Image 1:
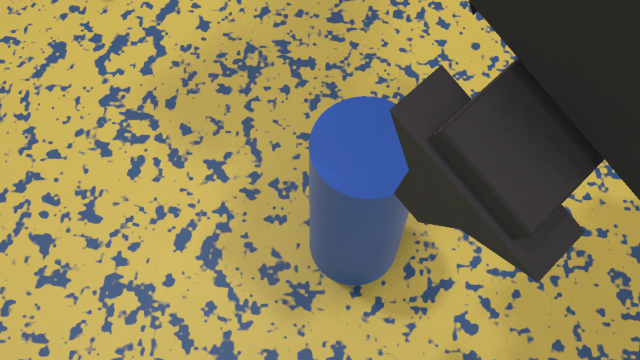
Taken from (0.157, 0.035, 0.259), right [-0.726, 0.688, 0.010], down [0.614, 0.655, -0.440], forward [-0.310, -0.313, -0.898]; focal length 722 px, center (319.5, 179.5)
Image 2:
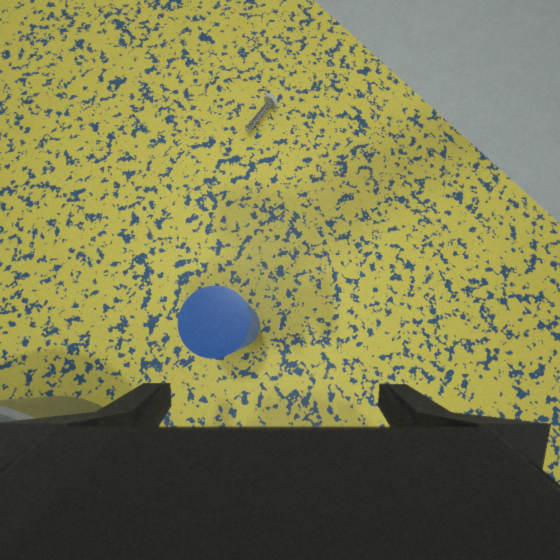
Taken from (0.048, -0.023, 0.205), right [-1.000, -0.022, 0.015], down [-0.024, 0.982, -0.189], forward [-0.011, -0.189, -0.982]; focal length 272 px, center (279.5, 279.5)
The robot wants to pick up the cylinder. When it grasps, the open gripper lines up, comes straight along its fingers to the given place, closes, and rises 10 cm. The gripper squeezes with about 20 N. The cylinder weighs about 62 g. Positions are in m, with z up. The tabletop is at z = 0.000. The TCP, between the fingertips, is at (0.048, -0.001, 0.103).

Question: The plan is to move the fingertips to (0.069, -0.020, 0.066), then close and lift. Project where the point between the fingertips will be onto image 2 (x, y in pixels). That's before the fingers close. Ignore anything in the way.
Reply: (233, 336)

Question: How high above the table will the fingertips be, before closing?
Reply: 0.066 m

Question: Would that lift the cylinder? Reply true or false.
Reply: true
